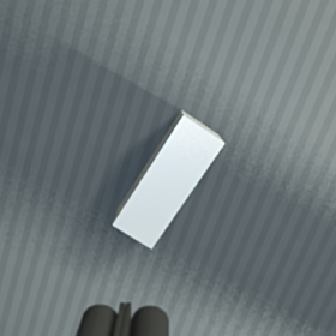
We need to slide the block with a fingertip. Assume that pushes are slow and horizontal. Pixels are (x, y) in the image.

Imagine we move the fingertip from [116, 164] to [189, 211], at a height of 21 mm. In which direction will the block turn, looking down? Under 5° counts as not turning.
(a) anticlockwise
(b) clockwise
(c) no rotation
a
